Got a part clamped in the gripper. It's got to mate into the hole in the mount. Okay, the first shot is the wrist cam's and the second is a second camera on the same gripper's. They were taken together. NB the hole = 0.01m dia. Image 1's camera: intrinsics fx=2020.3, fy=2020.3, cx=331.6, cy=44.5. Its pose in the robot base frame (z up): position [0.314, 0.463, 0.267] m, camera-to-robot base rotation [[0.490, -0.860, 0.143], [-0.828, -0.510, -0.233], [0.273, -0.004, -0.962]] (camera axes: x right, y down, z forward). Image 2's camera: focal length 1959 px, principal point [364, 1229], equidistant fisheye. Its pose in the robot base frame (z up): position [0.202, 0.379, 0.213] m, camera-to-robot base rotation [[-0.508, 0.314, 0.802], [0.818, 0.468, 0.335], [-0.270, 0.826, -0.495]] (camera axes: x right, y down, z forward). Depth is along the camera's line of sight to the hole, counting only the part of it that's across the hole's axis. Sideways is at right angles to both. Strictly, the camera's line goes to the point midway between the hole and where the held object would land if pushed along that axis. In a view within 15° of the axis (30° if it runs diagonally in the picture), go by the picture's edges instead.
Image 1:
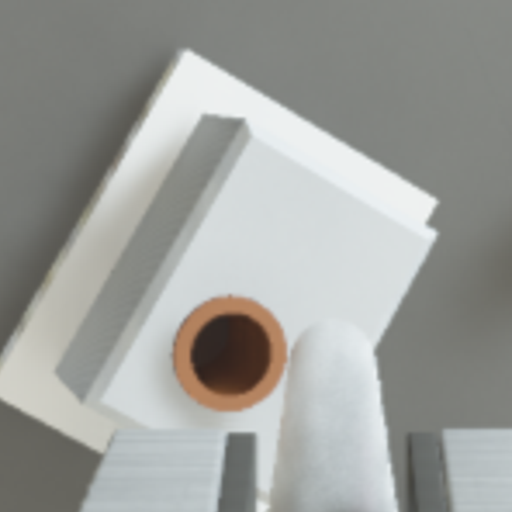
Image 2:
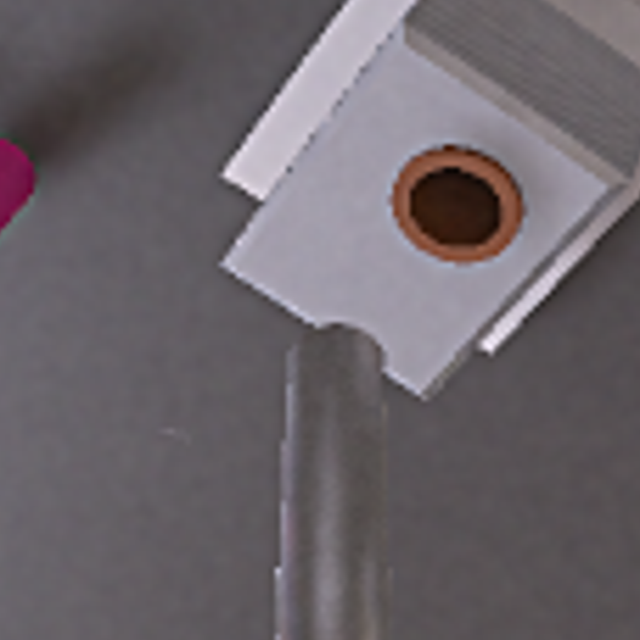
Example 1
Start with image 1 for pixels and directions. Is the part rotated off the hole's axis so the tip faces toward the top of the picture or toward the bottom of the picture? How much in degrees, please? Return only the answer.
up, 8°
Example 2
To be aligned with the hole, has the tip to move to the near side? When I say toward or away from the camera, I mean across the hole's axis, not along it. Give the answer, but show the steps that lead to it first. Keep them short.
Image 1: tip at [332, 362], hole at [231, 354]
Image 2: tip at [337, 362], hole at [455, 208]
Let g be the gap along the axis, d the offset away from image 1's camera, and s the offset downward in image 1
s ≈ -4.8 mm
In image 1 it looks 9.5 mm out along the axis: 0.27 g + 0.96 d + 0.04 s = 9.5
In image 2 it looks 18.4 mm out along the axis: 0.52 g - 0.16 d - 0.84 s = 18.4
Solving: g = 28.3 mm, d = 2.1 mm
Final answer: yes
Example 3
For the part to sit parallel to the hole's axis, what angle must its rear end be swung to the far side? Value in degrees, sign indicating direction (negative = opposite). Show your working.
Tip at [332, 362]
50 mm back along its center line: [332, 453]
If it were straight, that would be at [498, 452]
The difference has a component of 136.0 px to the near side
At about 11.51 px/mm, that's 136.0 / 11.51 = 11.8 mm
Its rear end leans asin(11.8 / 50) = 14° that way, so its tip points to the far side
Final answer: 14
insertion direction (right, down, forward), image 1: [-0.27, 0.00, 0.96]
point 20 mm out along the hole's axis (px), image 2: [405, 301]
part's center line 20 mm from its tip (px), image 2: [335, 487]
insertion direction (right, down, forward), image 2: [0.27, -0.83, 0.49]
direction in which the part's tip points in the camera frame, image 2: [0.00, -0.86, 0.50]
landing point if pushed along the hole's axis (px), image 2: [413, 225]
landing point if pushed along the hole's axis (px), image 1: [267, 328]
